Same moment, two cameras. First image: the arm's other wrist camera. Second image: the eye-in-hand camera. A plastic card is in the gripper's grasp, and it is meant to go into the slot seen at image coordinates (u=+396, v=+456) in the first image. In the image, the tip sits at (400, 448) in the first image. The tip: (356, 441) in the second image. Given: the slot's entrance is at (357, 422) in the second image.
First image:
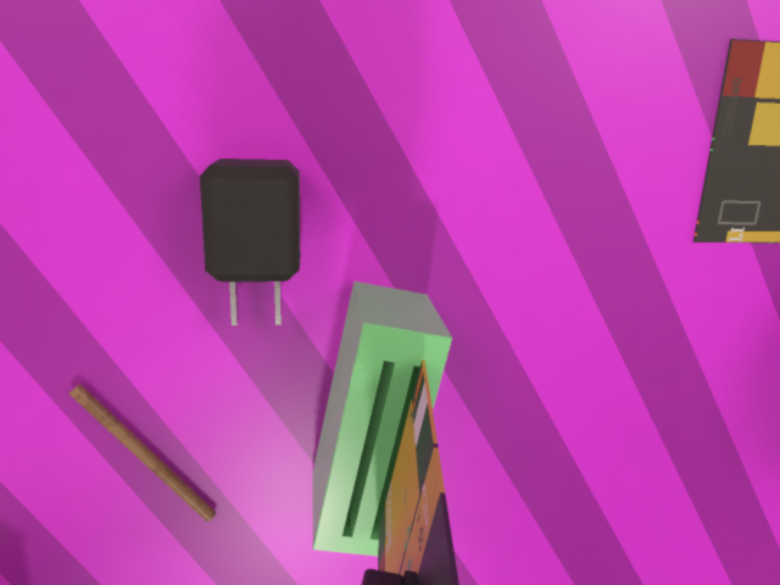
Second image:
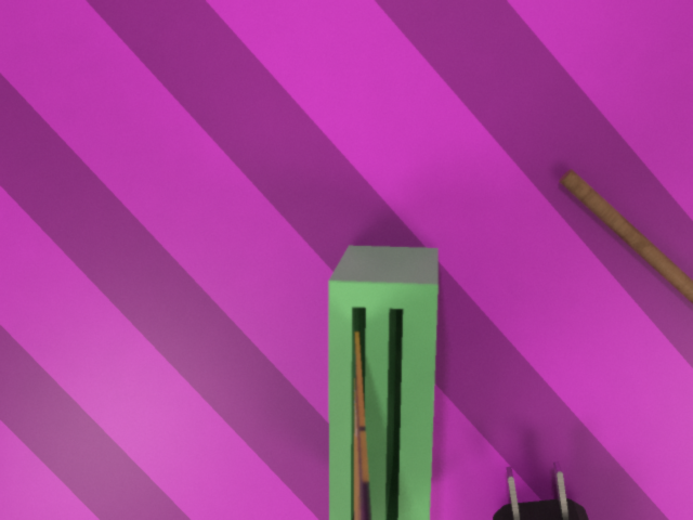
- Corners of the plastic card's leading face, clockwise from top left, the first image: (420, 363), (423, 364), (382, 527), (379, 526)
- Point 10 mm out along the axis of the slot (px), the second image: (353, 442)
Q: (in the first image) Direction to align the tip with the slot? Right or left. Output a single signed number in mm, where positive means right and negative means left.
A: -1.8
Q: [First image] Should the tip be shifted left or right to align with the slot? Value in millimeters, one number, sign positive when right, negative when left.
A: -1.8
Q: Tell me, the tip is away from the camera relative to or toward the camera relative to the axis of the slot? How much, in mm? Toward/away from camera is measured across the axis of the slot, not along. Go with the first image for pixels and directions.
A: Toward, 3.5 mm
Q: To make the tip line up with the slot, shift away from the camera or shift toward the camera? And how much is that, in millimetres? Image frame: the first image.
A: Away, 3.5 mm
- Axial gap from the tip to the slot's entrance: 2.0 mm
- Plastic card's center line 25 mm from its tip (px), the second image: (358, 502)
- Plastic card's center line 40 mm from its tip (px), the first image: (404, 542)
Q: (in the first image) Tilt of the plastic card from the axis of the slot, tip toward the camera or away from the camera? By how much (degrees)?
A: Away, 4.1°
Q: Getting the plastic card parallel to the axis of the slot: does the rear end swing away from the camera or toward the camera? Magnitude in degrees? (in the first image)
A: Away, 4.1°
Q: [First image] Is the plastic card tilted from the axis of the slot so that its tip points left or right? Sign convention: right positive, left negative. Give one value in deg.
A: 6.2
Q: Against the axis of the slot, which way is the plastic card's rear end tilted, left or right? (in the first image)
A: Left
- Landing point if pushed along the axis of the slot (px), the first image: (399, 444)
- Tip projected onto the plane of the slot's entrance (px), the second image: (357, 437)
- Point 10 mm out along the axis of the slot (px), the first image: (401, 477)
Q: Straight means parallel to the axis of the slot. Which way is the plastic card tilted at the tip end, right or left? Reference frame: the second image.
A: Left
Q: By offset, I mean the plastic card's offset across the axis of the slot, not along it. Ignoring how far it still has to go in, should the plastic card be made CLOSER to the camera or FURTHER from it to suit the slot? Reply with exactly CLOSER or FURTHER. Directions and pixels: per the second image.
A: CLOSER
